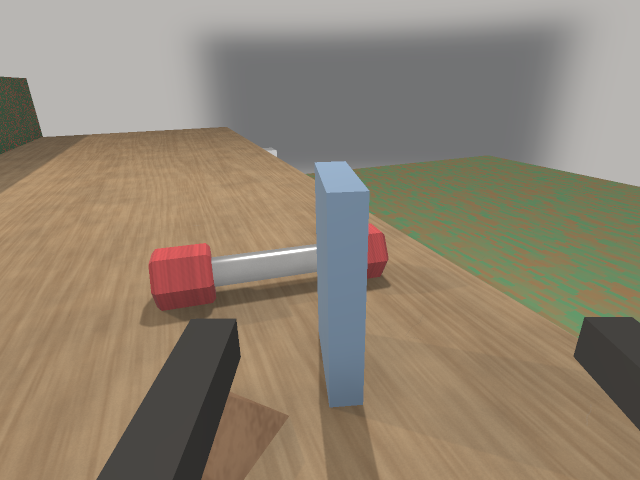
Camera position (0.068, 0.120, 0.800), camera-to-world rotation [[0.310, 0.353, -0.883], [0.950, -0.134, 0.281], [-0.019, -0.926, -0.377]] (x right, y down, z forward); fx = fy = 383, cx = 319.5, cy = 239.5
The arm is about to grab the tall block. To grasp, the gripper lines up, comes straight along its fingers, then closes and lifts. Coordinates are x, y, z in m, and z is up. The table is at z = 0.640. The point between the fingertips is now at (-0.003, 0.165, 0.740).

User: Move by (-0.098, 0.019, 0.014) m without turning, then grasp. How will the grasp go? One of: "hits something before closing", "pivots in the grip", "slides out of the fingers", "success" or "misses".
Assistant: success

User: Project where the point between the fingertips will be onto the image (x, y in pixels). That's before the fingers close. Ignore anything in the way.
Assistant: (339, 185)

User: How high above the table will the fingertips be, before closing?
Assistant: 0.114 m
